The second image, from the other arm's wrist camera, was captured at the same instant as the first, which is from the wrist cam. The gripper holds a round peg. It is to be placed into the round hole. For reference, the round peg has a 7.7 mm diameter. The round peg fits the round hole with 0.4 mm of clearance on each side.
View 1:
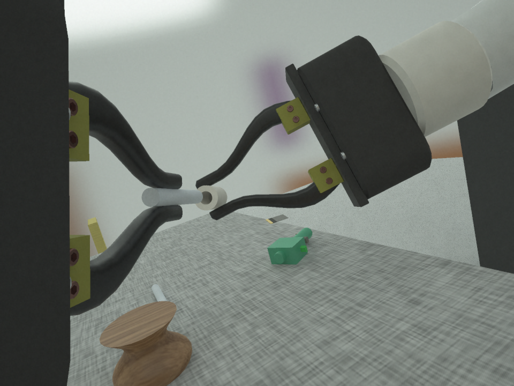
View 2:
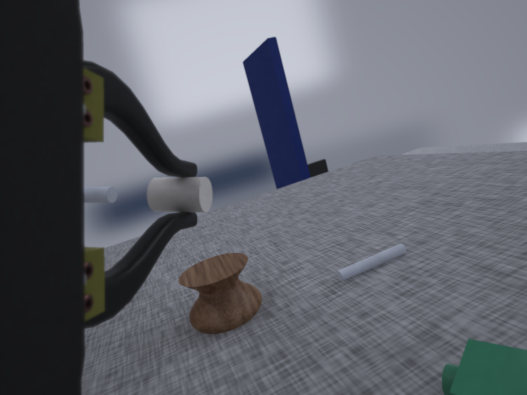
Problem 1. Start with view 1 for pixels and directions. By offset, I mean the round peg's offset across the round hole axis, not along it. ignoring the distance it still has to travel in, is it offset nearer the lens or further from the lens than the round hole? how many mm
nearer the lens, 1 mm
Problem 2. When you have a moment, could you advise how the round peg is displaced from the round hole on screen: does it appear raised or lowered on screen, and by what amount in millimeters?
Raised, 1 mm
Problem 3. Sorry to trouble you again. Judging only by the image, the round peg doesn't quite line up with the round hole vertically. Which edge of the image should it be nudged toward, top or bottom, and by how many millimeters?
Bottom, 1 mm
